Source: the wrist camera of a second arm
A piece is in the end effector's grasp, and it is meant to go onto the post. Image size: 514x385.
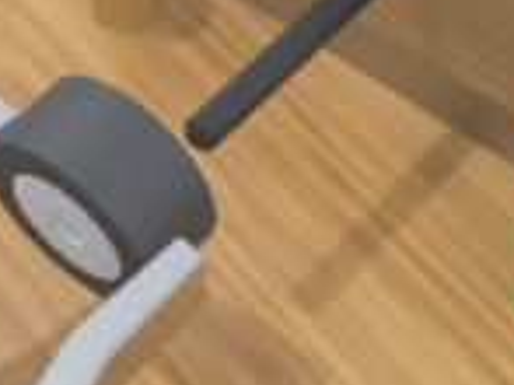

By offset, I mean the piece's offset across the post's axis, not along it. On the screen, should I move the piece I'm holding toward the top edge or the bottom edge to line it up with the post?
bottom

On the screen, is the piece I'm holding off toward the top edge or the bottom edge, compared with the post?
top

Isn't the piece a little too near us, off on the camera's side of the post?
No

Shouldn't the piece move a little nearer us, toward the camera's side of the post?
Yes
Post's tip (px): (193, 141)
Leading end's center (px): (134, 159)
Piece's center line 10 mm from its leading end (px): (100, 194)
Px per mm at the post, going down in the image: 5.3
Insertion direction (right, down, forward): [0.65, -0.68, 0.33]
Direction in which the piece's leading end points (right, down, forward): [0.62, -0.71, 0.34]
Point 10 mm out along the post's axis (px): (158, 174)
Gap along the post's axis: 10.1 mm
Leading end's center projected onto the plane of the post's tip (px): (170, 126)
